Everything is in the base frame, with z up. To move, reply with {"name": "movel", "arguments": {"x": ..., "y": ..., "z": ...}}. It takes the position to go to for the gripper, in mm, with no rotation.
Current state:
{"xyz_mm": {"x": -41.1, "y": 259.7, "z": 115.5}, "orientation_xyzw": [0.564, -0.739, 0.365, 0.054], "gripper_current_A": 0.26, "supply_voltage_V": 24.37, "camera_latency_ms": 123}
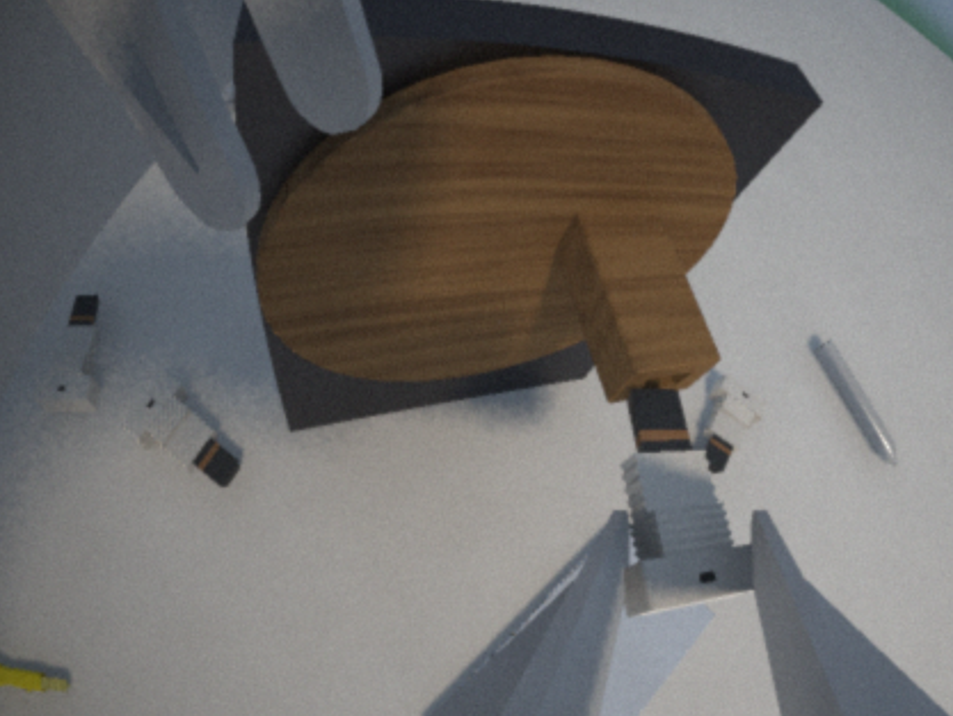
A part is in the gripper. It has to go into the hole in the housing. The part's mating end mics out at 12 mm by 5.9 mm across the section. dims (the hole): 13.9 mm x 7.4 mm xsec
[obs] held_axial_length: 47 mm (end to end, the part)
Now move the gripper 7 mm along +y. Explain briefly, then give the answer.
Now at {"x": -41.1, "y": 259.7, "z": 115.5}
Move by {"x": 0.0, "y": 7.0, "z": 0.0}
x: -41.1 + 0.0 = -41.1
y: 259.7 + 7.0 = 266.7
z: 115.5 + 0.0 = 115.5
Answer: {"name": "movel", "arguments": {"x": -41.1, "y": 266.7, "z": 115.5}}
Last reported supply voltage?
24.37 V
